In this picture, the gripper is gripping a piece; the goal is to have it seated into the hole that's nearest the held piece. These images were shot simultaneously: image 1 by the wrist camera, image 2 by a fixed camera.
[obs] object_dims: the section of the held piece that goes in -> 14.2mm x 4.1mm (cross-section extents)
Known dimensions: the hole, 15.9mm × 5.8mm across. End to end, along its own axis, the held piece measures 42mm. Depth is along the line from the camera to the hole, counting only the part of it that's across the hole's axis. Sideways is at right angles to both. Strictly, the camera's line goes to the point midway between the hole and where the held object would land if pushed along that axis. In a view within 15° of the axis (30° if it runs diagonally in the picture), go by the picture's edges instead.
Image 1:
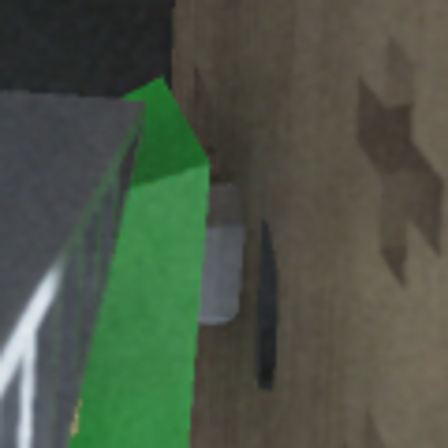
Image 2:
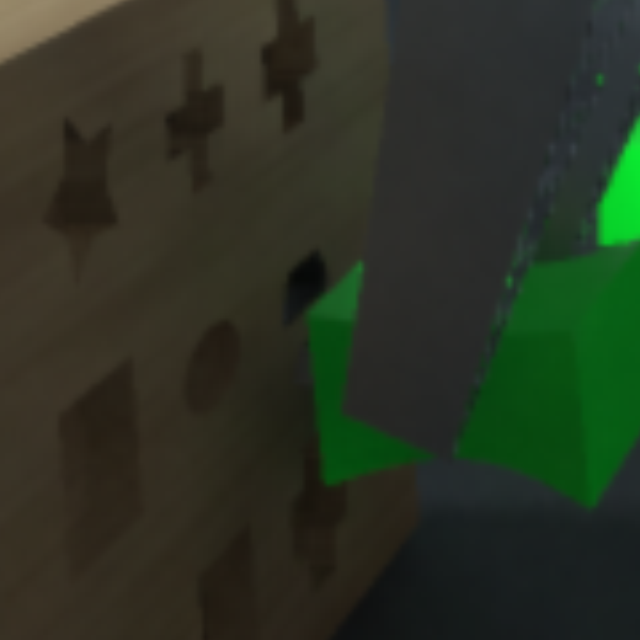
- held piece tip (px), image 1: x=236, y=260
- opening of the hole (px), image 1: x=267, y=314
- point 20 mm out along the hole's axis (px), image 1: x=60, y=349
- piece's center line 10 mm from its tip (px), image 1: x=141, y=270
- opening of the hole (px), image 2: x=304, y=284
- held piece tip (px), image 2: x=314, y=348
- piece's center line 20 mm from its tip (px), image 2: x=455, y=357
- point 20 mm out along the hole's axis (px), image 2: x=448, y=290
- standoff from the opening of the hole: 1.0 mm
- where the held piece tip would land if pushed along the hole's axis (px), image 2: x=307, y=347
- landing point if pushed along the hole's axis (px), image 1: x=245, y=259

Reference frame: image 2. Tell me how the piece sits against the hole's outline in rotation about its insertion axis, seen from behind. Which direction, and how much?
Counterclockwise, 4 degrees

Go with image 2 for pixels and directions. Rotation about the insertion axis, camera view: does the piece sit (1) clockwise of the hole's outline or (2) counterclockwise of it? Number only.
2

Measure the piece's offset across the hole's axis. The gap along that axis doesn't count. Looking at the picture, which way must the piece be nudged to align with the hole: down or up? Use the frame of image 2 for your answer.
Up

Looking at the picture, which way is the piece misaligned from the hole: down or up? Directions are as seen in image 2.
Down

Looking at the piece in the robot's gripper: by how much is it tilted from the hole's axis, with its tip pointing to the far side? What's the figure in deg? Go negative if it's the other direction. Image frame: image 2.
3

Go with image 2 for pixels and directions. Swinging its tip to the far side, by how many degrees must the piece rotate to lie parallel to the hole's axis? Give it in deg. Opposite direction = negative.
-3

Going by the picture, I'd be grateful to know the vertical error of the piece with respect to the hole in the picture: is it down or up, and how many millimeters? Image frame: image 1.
Up, 5.0 mm

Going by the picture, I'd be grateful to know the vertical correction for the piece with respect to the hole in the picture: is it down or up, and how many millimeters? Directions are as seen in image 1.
Down, 5.0 mm

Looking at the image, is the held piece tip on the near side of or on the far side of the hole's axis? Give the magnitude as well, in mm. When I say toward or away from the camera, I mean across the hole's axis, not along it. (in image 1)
6.6 mm to the far side

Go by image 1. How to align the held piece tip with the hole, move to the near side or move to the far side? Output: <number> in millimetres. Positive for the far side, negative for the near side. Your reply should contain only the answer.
-6.6
